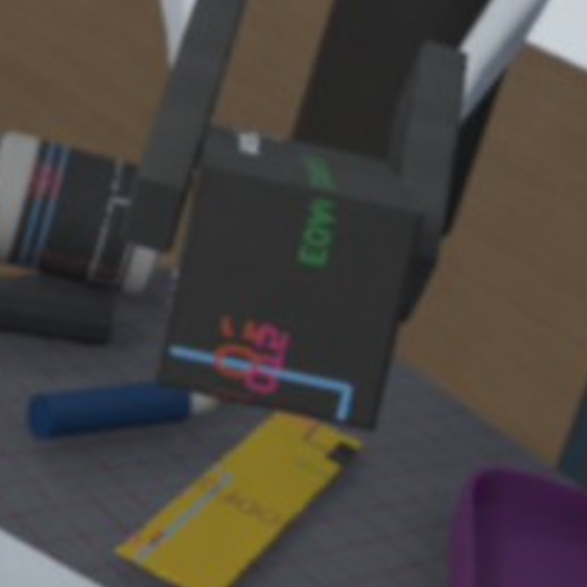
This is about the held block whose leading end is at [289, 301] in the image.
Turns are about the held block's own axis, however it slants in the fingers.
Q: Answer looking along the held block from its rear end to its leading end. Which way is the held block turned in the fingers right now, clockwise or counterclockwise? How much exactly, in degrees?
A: Clockwise, 4°
